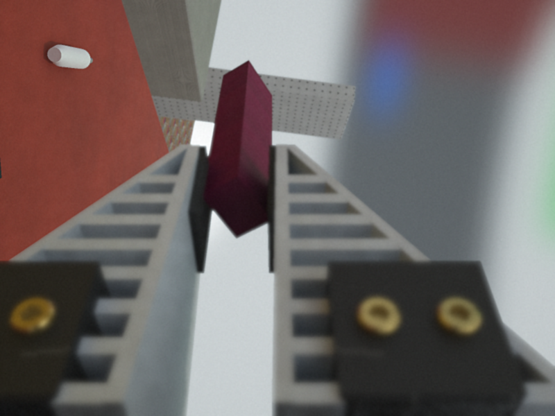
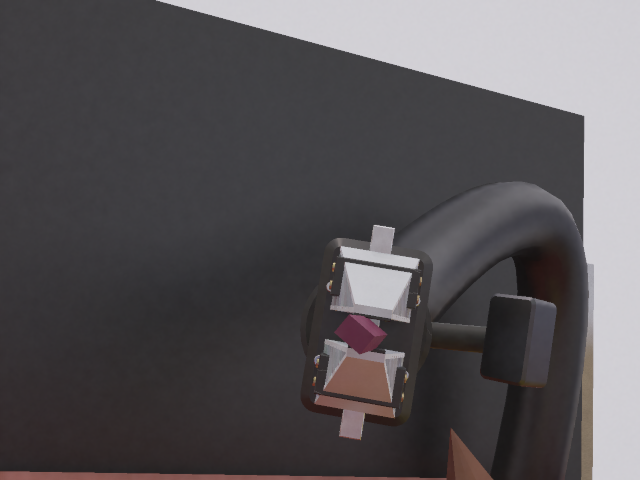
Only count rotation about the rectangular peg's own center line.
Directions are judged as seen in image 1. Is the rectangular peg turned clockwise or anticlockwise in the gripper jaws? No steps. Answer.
Anticlockwise
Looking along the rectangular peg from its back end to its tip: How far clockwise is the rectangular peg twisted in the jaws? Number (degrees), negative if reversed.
-31
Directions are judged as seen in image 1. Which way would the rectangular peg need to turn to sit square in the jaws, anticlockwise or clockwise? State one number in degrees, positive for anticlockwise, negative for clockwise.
-31
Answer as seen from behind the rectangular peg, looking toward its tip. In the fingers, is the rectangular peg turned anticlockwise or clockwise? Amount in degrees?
Anticlockwise, 31 degrees
